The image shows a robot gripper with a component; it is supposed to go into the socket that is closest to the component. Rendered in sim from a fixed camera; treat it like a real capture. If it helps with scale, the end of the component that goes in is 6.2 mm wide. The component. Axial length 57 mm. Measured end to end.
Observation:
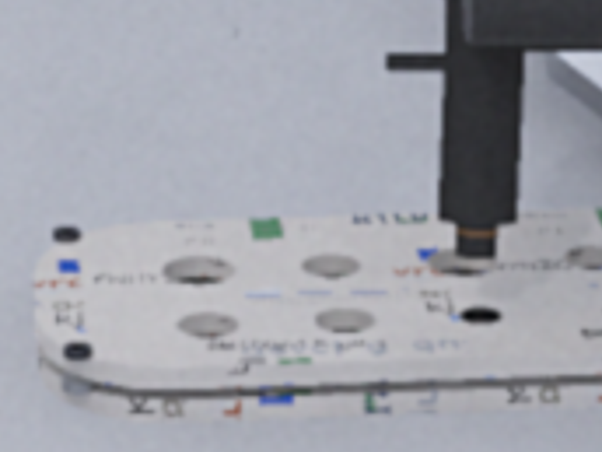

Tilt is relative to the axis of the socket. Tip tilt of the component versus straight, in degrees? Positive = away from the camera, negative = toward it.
-15°
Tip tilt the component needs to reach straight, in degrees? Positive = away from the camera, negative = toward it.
+15°
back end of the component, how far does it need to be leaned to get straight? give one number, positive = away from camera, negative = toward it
-15°
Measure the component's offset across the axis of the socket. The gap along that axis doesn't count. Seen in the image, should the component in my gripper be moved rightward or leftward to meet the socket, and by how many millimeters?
Rightward, 1 mm
